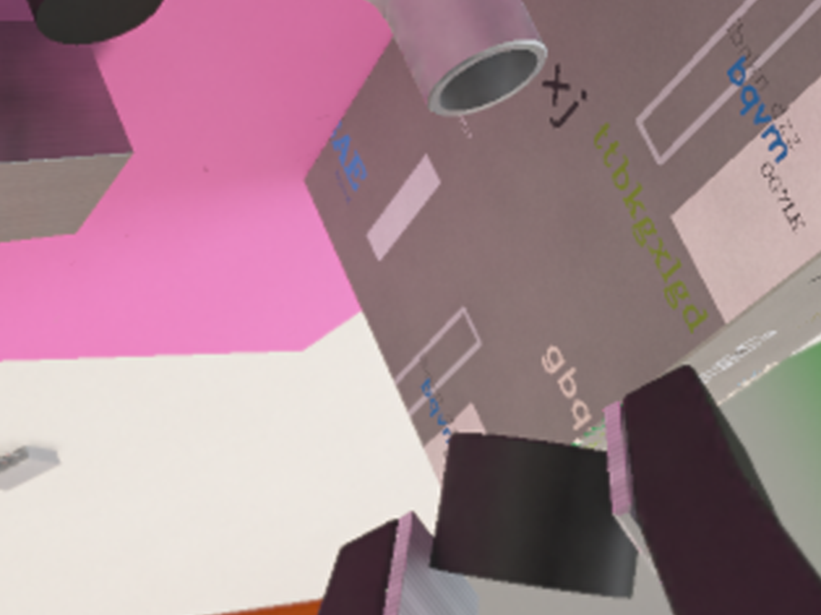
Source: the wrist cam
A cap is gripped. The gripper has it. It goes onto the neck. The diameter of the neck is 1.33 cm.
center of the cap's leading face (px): (549, 447)
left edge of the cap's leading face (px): (450, 433)
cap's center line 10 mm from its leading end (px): (534, 554)
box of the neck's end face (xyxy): [428, 42, 548, 117]
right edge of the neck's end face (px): (548, 52)
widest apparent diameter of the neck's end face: 132 px
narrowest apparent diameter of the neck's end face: 52 px
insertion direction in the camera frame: [-0.42, -0.87, 0.25]
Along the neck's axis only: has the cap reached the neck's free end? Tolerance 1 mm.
no
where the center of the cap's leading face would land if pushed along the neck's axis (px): (399, 128)
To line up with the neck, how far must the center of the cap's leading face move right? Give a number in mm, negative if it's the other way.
10.2
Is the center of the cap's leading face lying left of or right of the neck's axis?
left
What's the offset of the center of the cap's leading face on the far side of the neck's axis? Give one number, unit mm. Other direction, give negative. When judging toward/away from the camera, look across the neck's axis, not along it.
1.1
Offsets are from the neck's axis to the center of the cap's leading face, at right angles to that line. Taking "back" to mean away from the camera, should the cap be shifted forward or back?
forward
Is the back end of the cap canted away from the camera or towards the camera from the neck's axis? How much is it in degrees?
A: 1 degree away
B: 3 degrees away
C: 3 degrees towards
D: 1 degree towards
B
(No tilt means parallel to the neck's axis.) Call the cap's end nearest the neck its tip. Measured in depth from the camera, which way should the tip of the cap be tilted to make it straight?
Away from the camera
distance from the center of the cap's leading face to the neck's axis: 10.3 mm
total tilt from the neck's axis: 34 degrees
